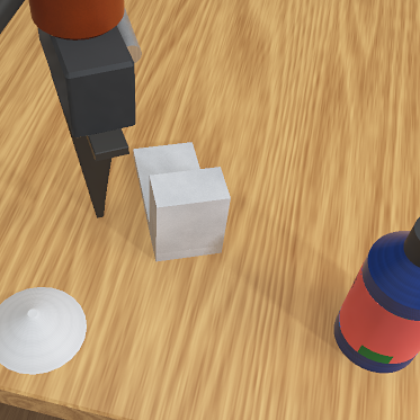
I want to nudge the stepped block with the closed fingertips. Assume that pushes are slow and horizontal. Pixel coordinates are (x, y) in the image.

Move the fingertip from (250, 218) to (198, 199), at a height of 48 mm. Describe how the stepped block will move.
It slides, and turns clockwise by about 10° (seen from above).
